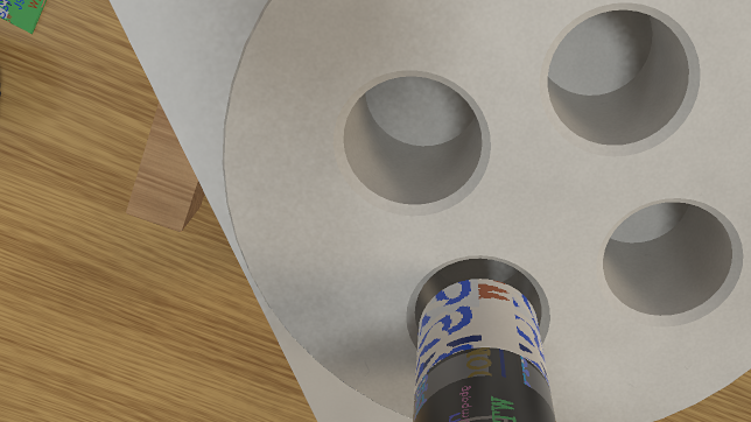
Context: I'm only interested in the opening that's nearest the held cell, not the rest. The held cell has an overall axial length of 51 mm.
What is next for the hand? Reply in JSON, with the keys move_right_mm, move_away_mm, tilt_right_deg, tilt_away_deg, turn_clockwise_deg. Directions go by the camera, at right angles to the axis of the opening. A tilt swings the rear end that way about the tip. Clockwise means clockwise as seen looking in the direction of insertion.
{"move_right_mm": 0.0, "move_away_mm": 0.0, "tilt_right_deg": -2, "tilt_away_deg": 0, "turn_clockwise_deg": 0}
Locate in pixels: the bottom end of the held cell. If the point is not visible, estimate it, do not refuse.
[478, 329]
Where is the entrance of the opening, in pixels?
[478, 318]
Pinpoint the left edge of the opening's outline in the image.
[414, 319]
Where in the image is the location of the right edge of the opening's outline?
[542, 317]
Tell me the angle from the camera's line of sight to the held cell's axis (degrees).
36°
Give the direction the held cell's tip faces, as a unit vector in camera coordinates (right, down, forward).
[-0.05, -0.33, 0.94]
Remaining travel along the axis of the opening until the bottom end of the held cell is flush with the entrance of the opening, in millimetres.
3.9 mm
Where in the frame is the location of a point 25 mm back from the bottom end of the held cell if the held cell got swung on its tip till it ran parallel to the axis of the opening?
[479, 411]
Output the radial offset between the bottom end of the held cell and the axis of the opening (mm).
0.0 mm
